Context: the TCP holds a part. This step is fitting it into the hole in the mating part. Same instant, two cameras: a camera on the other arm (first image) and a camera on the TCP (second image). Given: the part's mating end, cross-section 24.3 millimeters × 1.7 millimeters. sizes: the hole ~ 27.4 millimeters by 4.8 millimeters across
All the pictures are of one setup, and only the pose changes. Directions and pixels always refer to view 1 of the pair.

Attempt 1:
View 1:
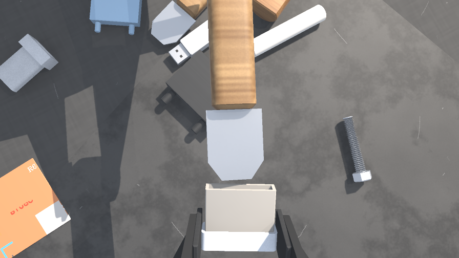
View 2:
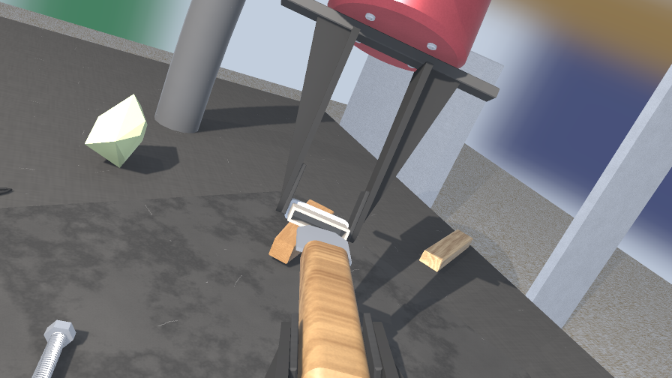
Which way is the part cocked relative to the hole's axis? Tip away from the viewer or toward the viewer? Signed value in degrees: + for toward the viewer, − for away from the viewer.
13
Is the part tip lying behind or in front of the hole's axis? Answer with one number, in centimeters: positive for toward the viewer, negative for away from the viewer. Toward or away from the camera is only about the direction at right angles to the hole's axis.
-0.08
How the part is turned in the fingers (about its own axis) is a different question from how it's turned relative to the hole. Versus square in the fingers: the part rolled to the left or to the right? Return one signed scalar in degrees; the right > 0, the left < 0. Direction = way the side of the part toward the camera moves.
-17
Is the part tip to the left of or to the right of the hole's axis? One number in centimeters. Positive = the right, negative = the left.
-0.18
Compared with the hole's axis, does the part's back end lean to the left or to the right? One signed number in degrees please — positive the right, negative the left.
-4
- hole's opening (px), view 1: [240, 186]
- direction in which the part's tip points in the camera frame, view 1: [0.04, 1.00, 0.00]

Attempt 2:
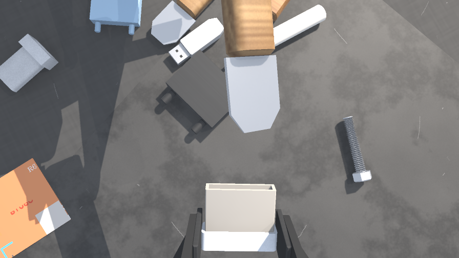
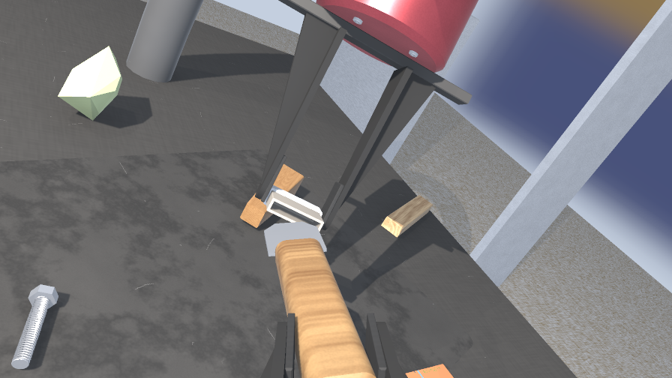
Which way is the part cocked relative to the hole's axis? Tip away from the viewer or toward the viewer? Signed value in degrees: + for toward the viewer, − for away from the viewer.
5
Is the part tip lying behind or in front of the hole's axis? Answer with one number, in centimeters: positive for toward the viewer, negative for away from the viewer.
0.00
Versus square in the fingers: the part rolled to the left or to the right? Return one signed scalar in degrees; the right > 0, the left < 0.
1
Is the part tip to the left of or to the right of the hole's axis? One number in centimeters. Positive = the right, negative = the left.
0.61
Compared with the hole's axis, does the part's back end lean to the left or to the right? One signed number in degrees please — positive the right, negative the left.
-7
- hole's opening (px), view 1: [240, 186]
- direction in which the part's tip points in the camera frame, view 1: [0.09, 0.99, 0.13]

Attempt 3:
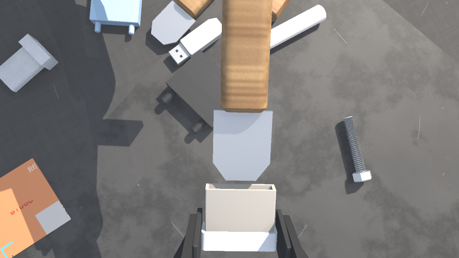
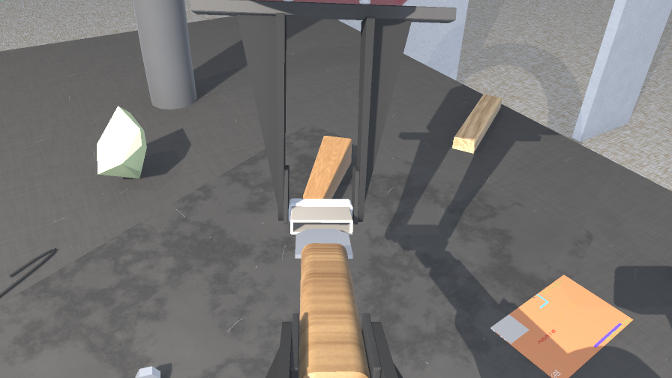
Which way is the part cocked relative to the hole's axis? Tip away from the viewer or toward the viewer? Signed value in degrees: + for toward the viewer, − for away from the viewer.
0
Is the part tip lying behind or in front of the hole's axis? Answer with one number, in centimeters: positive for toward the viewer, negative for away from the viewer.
0.00
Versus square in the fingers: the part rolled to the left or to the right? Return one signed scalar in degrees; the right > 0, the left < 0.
0
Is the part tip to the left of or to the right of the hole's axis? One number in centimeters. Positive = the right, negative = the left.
0.00
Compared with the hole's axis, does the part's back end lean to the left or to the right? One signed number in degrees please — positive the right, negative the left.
0
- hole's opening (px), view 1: [240, 186]
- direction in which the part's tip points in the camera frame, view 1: [-0.03, 0.98, 0.22]
